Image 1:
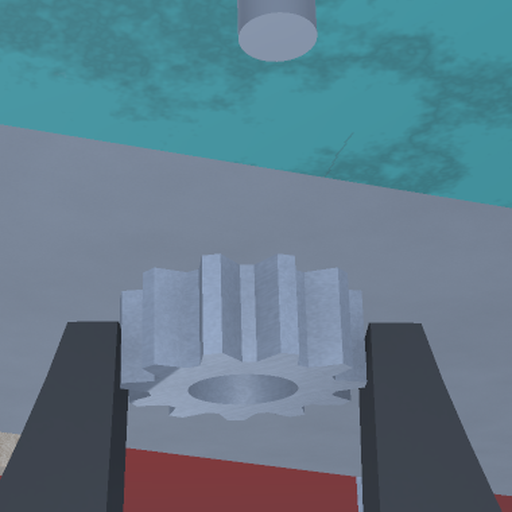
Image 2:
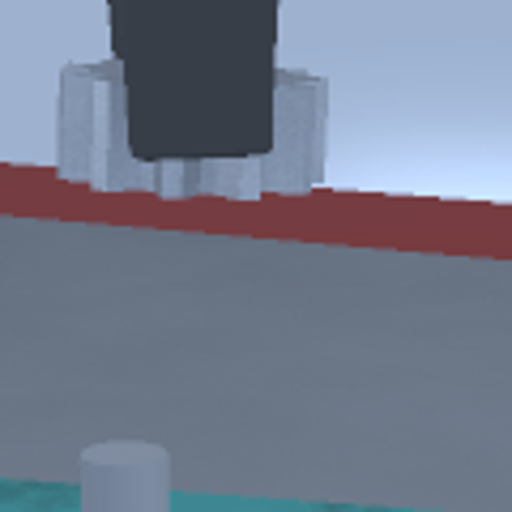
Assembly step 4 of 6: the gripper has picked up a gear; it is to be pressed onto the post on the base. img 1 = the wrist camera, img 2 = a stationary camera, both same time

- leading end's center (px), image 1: (240, 300)
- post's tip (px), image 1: (277, 37)
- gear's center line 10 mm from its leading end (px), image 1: (242, 376)
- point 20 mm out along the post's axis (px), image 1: (283, 173)
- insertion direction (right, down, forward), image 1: [-0.01, -0.94, 0.35]
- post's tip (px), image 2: (123, 453)
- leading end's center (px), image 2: (190, 177)
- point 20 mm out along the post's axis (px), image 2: (122, 286)
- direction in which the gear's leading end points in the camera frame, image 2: [-0.06, 0.98, 0.20]
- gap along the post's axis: 0.0336 m
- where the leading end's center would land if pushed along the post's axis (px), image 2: (191, 465)
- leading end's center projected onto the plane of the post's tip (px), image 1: (235, 73)
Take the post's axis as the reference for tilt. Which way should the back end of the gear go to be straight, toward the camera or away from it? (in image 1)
Toward the camera, by 2°.
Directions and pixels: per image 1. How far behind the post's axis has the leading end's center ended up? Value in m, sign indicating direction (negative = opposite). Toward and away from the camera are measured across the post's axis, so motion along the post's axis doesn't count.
0.0073
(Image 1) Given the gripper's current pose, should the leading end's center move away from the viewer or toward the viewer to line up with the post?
toward
